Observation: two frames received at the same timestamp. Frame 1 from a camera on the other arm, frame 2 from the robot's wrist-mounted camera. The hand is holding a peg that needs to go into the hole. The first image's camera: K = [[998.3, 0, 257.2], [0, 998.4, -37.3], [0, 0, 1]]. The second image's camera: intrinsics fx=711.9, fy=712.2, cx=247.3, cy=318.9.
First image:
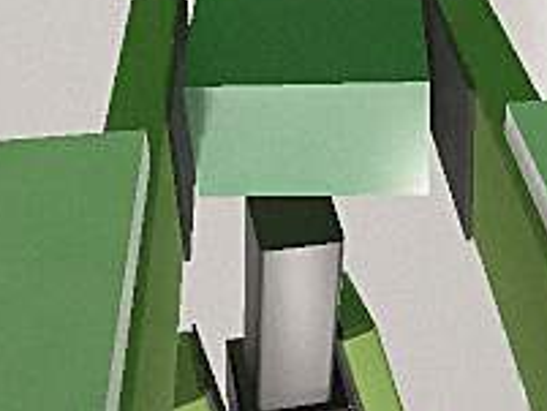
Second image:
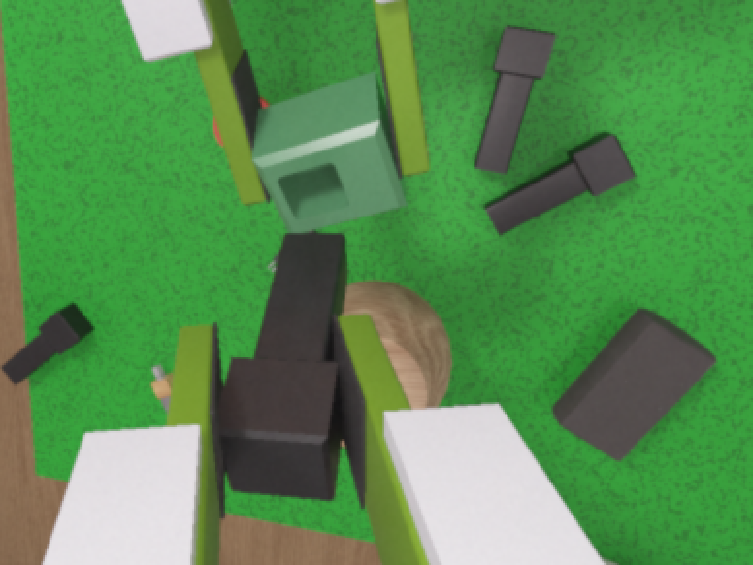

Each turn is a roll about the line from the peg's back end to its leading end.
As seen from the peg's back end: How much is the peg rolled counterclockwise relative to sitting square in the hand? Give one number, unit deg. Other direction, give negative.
+5
